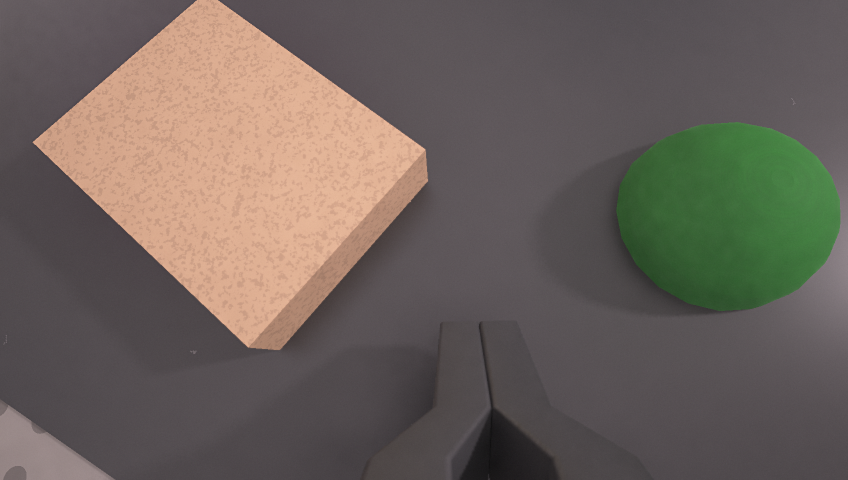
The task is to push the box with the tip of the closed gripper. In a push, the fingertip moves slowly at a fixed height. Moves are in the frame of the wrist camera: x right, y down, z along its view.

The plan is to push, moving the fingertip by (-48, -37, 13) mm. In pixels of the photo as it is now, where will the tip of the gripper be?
(313, 220)

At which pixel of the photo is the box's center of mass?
(241, 162)

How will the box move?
It slides along with almost no turn.

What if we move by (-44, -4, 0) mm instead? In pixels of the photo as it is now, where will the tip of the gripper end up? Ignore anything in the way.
(316, 342)
